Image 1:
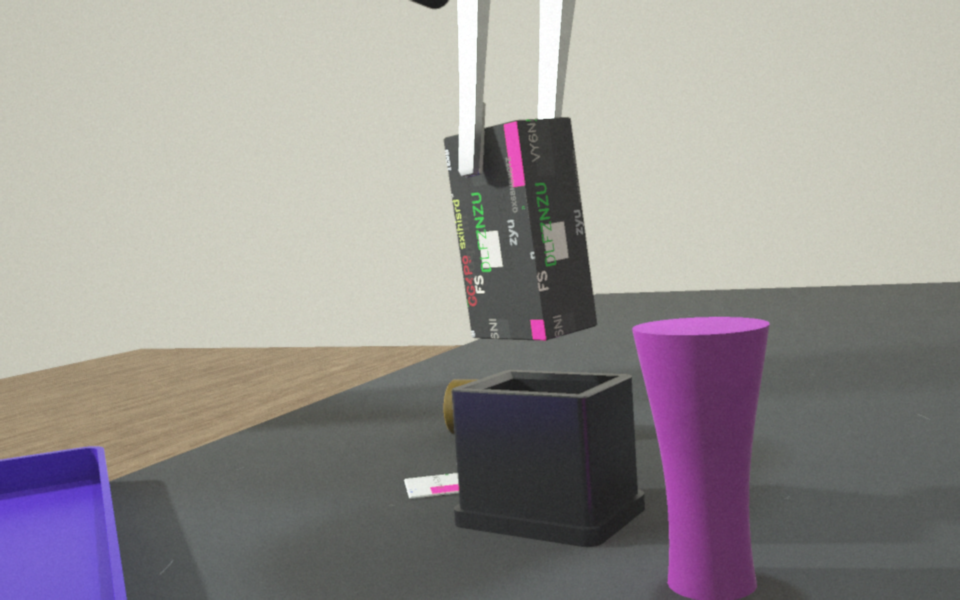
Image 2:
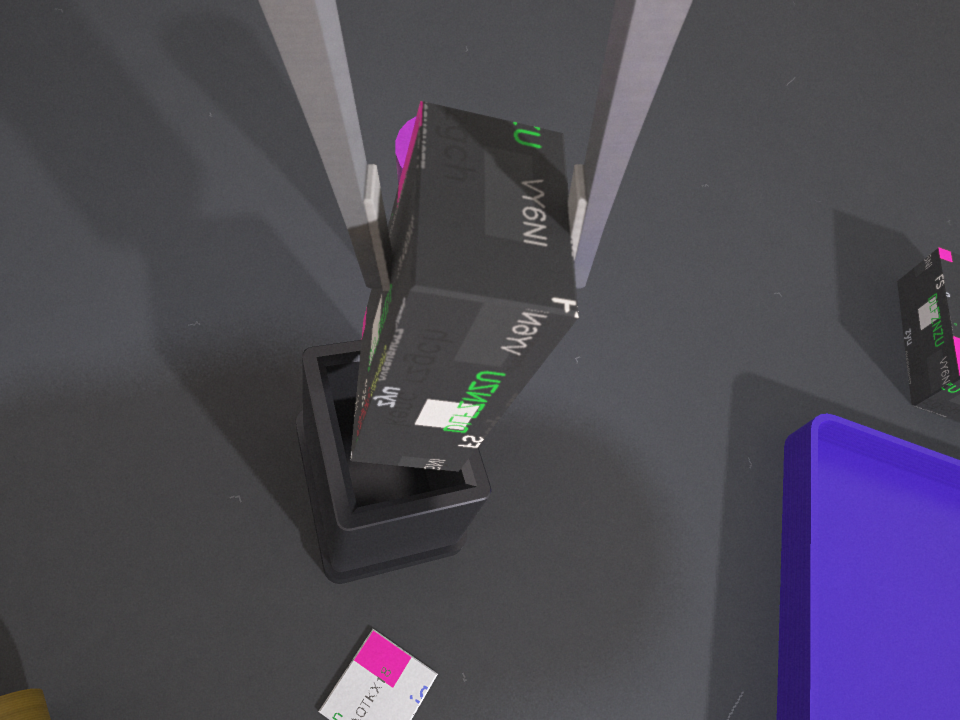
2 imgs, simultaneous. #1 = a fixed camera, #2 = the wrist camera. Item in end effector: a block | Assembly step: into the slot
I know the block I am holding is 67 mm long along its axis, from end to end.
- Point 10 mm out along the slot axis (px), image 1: (540, 352)
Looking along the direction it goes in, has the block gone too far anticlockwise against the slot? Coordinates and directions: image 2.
No
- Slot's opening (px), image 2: (394, 420)
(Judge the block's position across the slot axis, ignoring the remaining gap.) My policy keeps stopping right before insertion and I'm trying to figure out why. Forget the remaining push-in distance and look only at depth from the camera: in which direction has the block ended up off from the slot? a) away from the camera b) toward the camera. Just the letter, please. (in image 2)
b
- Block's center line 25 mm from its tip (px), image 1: (523, 257)
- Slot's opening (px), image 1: (541, 382)
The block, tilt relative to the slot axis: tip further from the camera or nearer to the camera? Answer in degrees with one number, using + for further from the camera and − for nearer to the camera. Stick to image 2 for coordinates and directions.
1
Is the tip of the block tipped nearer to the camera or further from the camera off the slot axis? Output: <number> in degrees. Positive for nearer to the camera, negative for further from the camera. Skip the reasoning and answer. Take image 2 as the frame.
-1
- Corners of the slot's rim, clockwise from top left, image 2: (325, 362), (426, 347), (467, 480), (357, 504)
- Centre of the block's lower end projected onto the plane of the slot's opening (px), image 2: (400, 424)
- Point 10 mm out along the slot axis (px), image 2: (399, 402)
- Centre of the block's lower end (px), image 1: (533, 332)
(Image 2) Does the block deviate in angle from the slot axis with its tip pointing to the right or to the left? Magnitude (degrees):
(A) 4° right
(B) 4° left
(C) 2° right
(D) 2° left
B
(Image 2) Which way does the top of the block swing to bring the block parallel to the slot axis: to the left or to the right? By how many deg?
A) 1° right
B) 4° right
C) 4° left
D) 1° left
C
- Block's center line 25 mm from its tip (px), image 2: (432, 341)
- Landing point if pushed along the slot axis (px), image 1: (536, 382)
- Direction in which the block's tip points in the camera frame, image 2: [-0.27, 0.45, 0.85]
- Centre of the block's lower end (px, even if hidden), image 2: (408, 394)
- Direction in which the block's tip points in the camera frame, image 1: [0.14, 0.98, 0.10]
